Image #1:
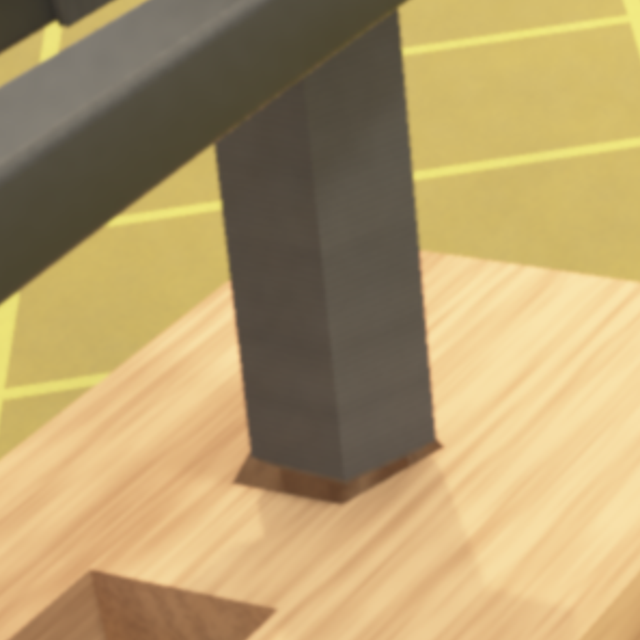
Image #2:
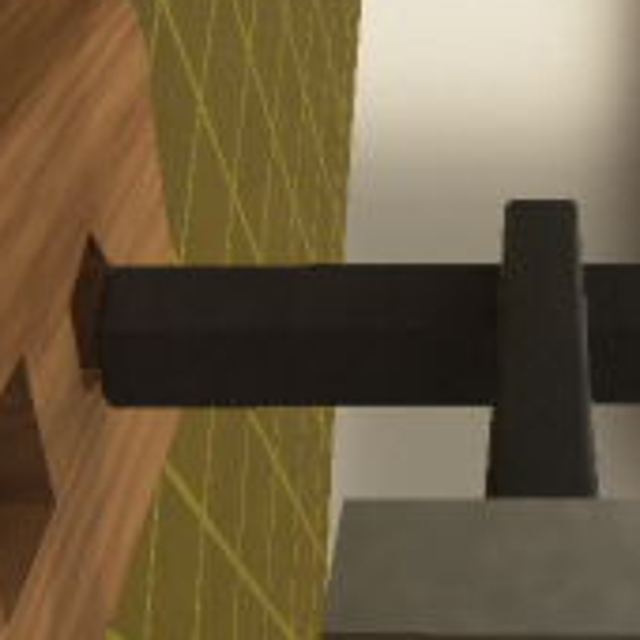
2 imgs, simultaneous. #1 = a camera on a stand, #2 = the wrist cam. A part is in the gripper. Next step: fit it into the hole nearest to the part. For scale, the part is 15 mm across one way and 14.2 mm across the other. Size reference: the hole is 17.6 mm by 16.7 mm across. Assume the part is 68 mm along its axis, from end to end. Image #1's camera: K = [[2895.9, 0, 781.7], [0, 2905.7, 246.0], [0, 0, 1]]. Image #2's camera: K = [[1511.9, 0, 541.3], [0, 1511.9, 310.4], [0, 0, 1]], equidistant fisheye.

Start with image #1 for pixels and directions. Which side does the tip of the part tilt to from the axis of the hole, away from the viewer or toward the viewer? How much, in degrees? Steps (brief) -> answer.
Tip at (344, 445)
30 mm back along its center line: (309, 103)
If it were straight, that would be at (283, 112)
The difference has a component of 4.9 px away from the viewer
At about 5.05 px/mm, that's 4.9 / 5.05 = 1.0 mm
Its back end leans asin(1.0 / 30) = 2° that way, so its tip points toward the viewer
Answer: 2° toward
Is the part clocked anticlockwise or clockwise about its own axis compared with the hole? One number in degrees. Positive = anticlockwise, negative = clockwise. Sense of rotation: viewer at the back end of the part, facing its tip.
-2
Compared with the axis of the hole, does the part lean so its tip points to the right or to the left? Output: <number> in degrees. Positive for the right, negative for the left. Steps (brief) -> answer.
Tip at (344, 445)
30 mm back along its center line: (309, 103)
If it were straight, that would be at (283, 112)
The difference has a component of 27.6 px to the right
At about 13.06 px/mm, that's 27.6 / 13.06 = 2.1 mm
Its back end leans asin(2.1 / 30) = 4° that way, so its tip points to the left
Answer: -4
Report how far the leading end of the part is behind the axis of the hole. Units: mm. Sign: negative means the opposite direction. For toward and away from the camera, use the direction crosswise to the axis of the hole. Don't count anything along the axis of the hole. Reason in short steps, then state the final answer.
Image #1: tip at (344, 445), hole at (337, 448)
Image #2: tip at (107, 338), hole at (94, 314)
Let g be the gap along the axis, d the offset away from image #1's camera, and s the offset to the right in image #1
s ≈ 0.7 mm
In image #1 it looks 0.1 mm out along the axis: 0.87 g + 0.49 d = 0.1
In image #2 it looks 2.6 mm across the axis (down is positive): -0.94 d + 0.35 s = 2.6
Solving: g = 1.5 mm, d = -2.5 mm
Answer: -2.5
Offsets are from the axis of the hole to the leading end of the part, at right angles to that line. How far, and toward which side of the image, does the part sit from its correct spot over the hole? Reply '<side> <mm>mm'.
right 0.7mm
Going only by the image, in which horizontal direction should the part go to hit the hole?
Leftward
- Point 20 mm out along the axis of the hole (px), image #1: (297, 232)
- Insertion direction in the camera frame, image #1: [0.09, 0.89, 0.45]
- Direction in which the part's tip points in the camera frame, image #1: [0.03, 0.91, 0.41]
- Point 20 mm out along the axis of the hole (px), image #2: (276, 314)
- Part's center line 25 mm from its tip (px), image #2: (339, 337)
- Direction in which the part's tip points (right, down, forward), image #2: [-1.00, 0.01, -0.08]
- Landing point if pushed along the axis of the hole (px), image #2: (94, 338)
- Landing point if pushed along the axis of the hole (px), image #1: (347, 461)
